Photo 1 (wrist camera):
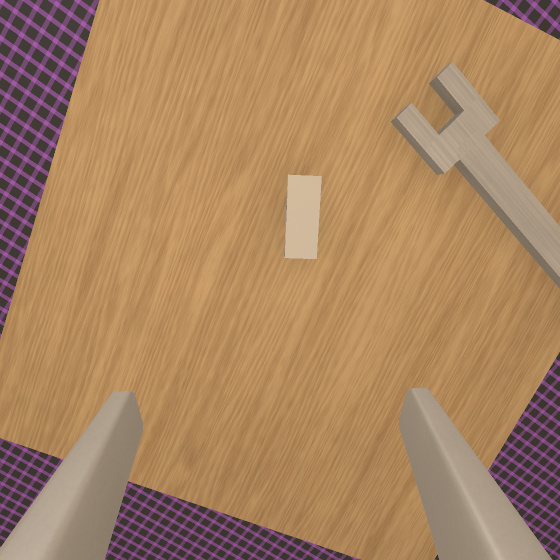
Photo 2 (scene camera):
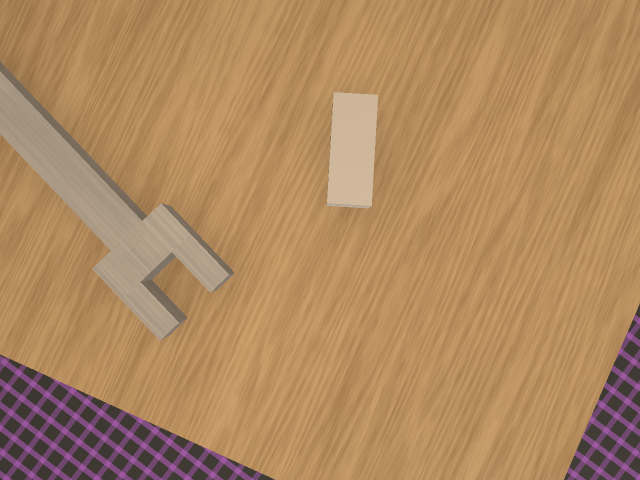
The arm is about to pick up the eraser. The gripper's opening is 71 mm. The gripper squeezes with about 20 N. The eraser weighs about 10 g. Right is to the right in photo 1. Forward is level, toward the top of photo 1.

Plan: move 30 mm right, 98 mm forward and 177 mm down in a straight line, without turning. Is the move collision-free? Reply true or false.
false
